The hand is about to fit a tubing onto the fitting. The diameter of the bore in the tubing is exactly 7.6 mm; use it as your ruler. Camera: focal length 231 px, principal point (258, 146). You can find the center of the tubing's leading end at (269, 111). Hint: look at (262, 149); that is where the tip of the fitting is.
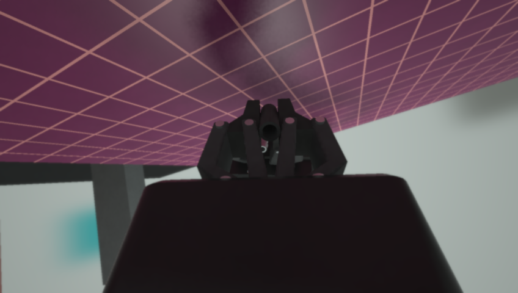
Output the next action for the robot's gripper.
Tilt the tubing's back end 2° to the left and 9° further from the camera, pivoting on its leading end. Shift the tubing 1.5 mm to the left and 29.8 mm further from the camera. Then push it straight on.
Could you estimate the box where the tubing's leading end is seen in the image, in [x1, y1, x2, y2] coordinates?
[260, 103, 277, 119]
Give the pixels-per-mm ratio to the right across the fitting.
1.4
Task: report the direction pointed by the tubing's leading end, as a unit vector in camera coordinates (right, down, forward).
[0.03, -0.42, 0.91]
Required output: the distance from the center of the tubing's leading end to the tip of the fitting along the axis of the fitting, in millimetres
1.0 mm
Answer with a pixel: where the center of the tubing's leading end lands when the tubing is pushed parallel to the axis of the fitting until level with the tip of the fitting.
(269, 111)
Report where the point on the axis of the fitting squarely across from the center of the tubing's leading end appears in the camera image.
(262, 150)
